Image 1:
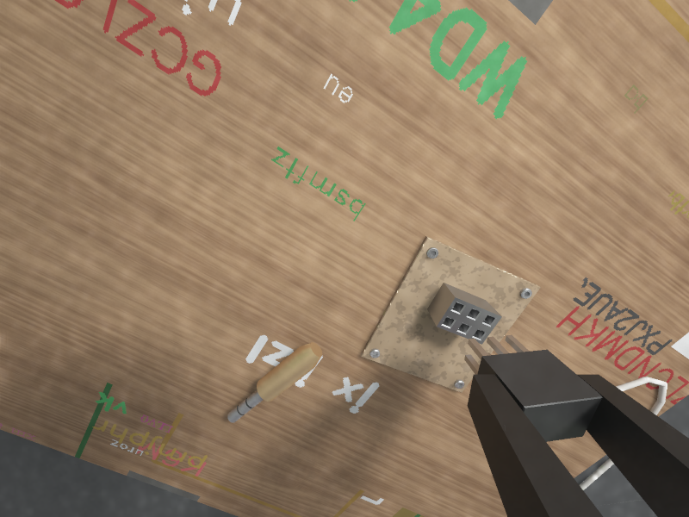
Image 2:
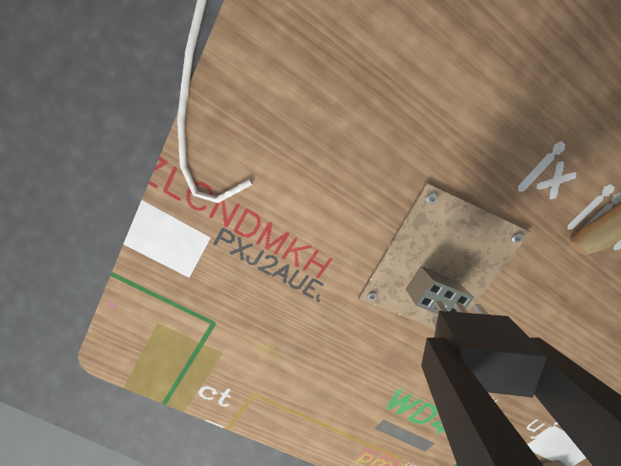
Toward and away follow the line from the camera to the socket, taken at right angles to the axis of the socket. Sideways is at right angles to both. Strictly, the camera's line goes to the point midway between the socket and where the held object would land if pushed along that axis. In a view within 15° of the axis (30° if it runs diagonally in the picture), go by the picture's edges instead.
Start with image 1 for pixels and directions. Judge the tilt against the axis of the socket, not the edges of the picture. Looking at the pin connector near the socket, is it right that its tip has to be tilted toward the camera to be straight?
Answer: No

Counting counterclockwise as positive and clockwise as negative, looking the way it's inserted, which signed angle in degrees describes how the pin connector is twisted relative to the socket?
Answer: 23.6°

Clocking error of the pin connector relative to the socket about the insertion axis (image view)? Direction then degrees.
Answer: CCW 23.6 deg

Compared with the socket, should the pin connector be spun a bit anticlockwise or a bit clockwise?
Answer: clockwise

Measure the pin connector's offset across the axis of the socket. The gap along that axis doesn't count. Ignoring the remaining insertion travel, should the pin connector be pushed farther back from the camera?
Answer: No.

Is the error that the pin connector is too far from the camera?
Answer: Yes

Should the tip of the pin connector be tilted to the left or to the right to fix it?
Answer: The tip should be tilted to the right.
